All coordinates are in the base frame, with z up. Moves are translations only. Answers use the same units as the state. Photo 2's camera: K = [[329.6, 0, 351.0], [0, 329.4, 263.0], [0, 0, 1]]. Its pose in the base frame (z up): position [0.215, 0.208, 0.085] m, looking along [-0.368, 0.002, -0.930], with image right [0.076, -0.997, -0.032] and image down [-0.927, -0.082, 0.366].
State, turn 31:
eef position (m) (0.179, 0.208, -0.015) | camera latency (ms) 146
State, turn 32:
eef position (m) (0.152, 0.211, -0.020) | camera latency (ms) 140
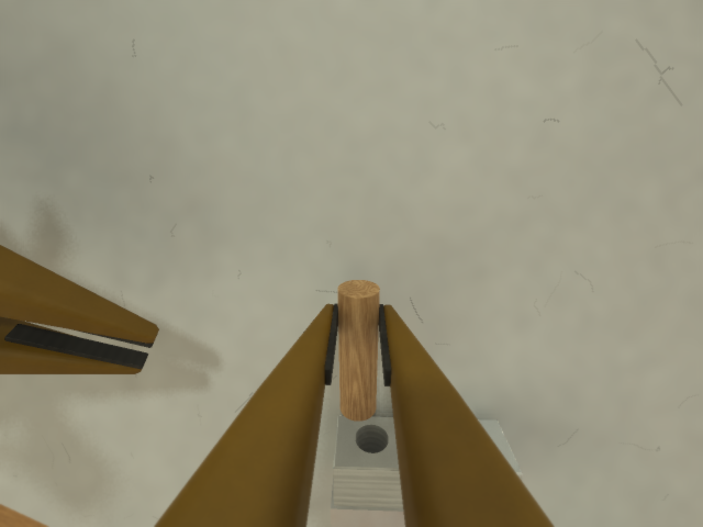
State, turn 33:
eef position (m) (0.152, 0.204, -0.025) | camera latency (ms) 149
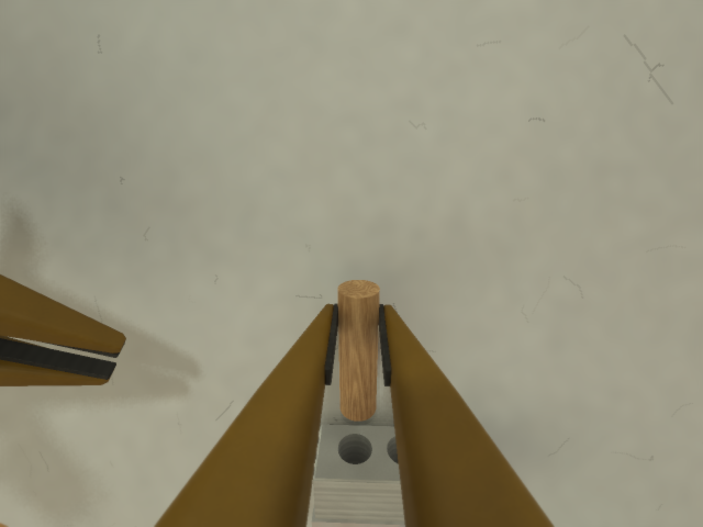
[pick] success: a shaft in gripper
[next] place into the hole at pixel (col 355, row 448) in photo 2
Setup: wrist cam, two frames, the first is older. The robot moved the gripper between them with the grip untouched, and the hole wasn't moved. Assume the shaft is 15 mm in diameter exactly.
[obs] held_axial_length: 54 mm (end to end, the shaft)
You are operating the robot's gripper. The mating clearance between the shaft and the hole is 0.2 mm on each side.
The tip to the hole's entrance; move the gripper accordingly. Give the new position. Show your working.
Now at (0.152, 0.204, -0.025)
Move by (-0.026, -0.001, -0.002)
x: 0.152 - 0.026 = 0.126
y: 0.204 - 0.001 = 0.203
z: -0.025 - 0.002 = -0.027
=> (0.126, 0.203, -0.027)
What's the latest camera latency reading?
149 ms
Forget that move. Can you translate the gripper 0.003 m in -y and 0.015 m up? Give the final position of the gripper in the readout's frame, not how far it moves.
(0.152, 0.201, -0.010)
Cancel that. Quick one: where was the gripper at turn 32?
(0.152, 0.211, -0.020)
